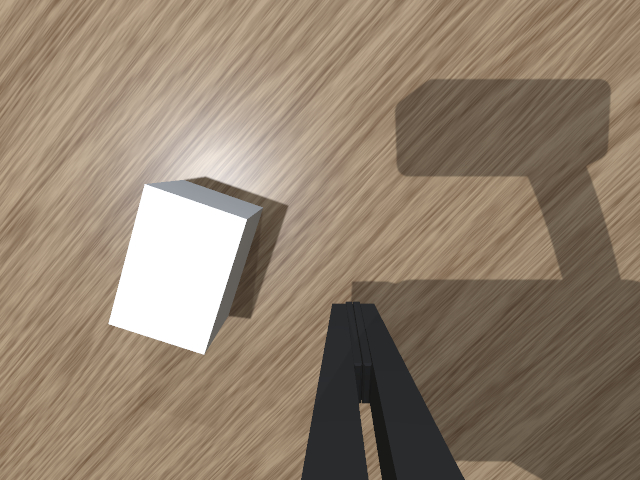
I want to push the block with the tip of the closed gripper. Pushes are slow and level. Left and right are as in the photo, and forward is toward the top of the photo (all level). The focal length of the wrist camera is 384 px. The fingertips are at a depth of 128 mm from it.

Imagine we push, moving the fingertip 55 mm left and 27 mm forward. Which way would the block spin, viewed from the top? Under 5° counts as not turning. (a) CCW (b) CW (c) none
a
